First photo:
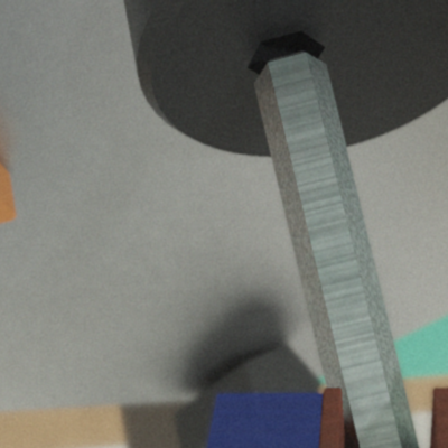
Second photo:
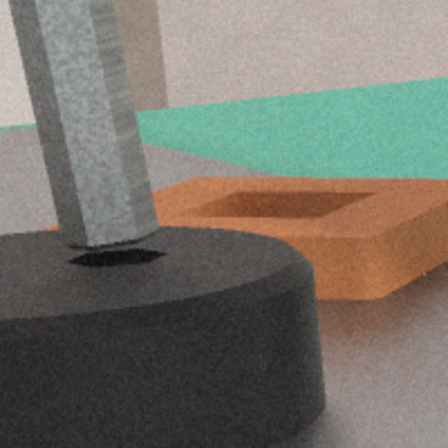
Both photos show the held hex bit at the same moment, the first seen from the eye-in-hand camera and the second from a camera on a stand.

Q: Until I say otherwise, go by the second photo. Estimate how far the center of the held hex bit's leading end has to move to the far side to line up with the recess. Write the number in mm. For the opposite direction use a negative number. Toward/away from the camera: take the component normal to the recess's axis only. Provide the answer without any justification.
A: 0

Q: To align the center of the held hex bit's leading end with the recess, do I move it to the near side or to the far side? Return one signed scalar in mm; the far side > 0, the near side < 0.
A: 0

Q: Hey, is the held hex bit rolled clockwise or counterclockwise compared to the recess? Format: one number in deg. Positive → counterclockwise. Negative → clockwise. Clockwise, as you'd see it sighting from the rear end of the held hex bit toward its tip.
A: -2
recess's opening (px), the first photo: (286, 57)
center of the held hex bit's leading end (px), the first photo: (288, 69)
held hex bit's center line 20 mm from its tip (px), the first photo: (325, 220)
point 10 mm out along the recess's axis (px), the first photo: (301, 129)
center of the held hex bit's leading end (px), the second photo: (112, 242)
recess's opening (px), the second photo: (116, 257)
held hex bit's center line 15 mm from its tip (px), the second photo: (80, 91)
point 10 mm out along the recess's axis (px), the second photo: (104, 157)
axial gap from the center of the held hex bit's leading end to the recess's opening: 2 mm
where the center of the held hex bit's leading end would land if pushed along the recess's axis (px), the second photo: (114, 257)
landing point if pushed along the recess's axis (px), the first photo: (286, 58)

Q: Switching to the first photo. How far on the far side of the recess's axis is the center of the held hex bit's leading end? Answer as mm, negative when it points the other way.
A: 0

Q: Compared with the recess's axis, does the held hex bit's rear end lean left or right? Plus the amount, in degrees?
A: 1° right

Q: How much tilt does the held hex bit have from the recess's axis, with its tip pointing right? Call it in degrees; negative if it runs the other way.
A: -1

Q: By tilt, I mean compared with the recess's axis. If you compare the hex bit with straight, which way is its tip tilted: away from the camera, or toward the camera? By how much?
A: Toward the camera, 5 degrees

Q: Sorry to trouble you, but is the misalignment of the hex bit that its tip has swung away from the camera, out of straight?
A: No
